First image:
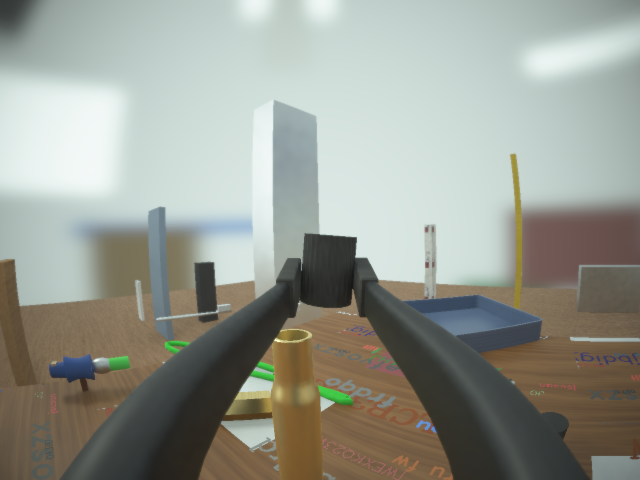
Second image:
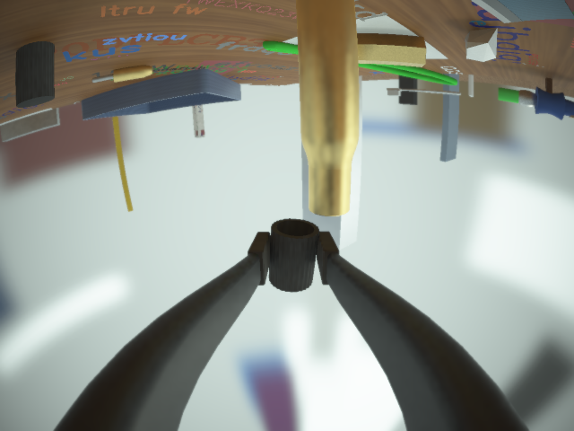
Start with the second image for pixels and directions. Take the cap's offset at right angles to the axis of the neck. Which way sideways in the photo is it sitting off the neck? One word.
left
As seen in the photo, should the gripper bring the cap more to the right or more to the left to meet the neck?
It should bring it more to the right.
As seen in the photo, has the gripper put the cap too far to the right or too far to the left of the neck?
It has put it too far to the left.
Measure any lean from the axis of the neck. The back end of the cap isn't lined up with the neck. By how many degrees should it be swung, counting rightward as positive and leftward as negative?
+6°
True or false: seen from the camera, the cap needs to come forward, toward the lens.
True
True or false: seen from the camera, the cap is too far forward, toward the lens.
False
